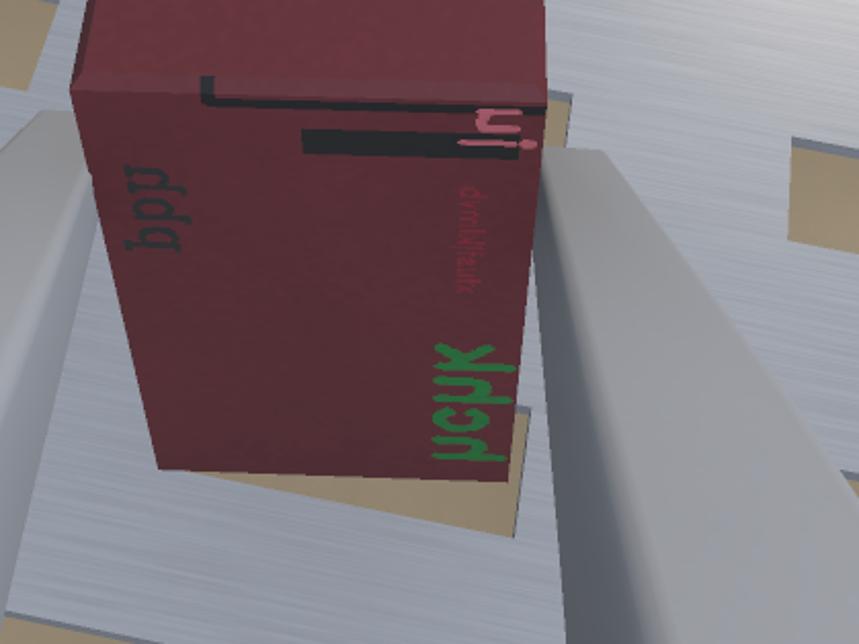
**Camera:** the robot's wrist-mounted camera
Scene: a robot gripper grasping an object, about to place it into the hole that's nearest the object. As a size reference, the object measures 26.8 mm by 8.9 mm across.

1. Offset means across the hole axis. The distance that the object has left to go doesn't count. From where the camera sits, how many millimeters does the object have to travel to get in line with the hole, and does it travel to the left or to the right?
1.3 mm, to the right
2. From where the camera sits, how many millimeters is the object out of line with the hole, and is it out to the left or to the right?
1.3 mm, to the left
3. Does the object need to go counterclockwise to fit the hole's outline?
No
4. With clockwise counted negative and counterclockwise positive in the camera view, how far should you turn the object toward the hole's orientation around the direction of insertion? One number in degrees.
-7°
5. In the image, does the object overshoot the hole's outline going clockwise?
No.
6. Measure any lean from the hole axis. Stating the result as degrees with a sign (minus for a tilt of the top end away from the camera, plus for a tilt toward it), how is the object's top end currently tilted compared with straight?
-4°
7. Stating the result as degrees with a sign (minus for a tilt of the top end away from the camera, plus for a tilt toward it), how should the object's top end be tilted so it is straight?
+4°
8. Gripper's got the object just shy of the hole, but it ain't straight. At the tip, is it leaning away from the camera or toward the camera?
Toward
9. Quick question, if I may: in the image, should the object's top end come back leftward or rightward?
It should come back 6° rightward.
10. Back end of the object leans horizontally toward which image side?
Left
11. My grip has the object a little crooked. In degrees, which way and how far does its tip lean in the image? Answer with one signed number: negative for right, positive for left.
-6°
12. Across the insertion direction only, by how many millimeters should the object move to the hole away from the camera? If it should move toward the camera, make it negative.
+3.7 mm
